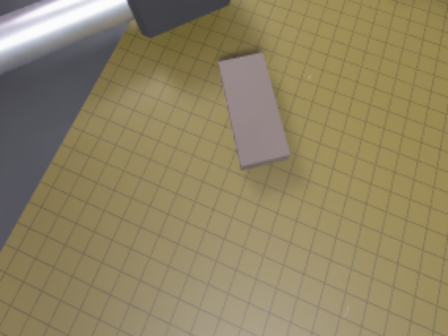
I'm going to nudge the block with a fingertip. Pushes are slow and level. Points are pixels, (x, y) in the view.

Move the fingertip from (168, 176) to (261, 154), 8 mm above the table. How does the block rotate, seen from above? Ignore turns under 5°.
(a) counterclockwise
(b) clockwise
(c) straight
a
